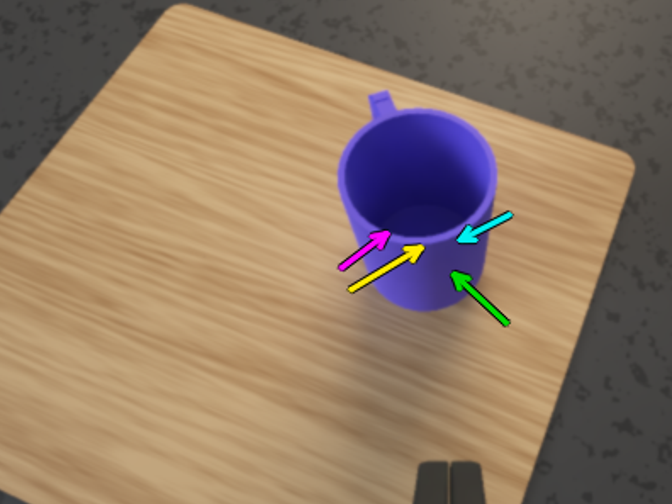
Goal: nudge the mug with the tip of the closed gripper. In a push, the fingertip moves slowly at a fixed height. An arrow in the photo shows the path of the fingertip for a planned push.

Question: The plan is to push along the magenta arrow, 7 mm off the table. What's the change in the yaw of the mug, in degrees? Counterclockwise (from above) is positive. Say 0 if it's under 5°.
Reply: -15

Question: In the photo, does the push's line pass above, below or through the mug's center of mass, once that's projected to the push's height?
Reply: Above it

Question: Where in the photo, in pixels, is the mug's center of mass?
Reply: (419, 217)

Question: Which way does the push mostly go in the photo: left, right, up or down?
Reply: right

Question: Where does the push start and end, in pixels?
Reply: From (341, 267) to (386, 233)
